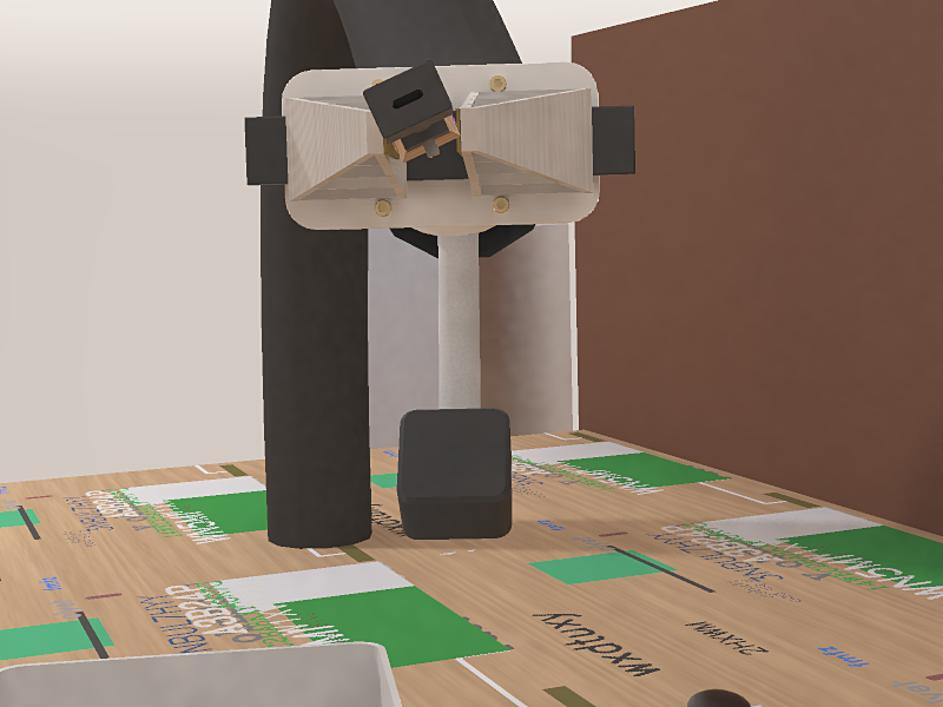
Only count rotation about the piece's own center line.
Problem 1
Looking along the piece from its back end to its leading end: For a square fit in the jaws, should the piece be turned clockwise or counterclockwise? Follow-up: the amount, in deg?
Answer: 23 degrees counterclockwise
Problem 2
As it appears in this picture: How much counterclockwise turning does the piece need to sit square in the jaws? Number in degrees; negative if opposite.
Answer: -23
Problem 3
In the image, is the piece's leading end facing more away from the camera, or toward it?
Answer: toward
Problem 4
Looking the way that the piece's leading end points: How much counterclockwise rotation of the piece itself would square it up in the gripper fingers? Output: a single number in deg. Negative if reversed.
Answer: +23
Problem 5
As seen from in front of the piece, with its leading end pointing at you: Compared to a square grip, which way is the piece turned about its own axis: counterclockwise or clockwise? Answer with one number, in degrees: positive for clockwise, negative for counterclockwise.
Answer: -23
